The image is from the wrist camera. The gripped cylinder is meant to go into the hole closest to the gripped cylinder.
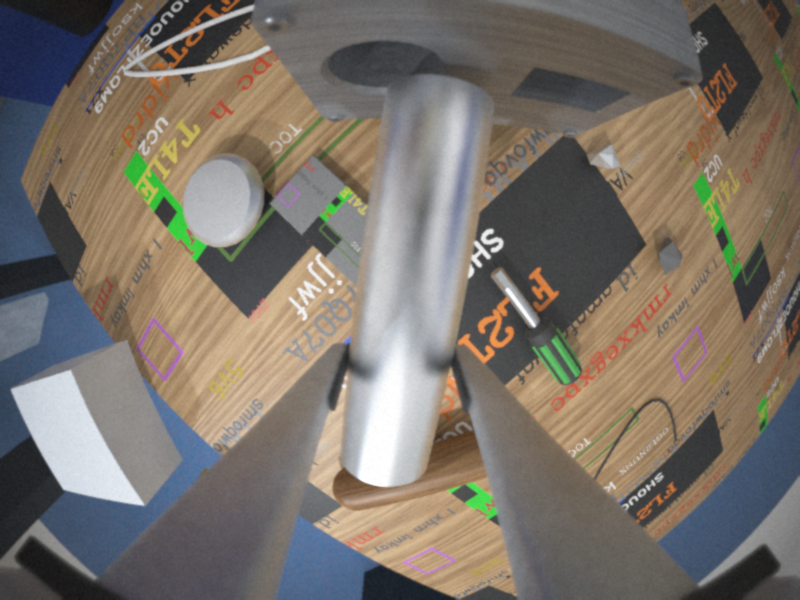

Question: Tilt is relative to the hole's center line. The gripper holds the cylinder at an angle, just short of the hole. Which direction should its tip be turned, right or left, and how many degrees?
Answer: Left, 7.8 degrees
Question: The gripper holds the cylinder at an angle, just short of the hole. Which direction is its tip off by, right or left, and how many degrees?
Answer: Right, 7.8 degrees
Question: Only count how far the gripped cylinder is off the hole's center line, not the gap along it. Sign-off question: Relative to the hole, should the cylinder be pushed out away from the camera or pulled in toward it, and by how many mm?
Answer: In toward the camera, 6 mm
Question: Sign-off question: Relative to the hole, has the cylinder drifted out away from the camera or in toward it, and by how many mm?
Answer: Out away from the camera, 6 mm
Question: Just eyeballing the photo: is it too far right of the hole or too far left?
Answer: It's too far right.
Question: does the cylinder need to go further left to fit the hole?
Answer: yes
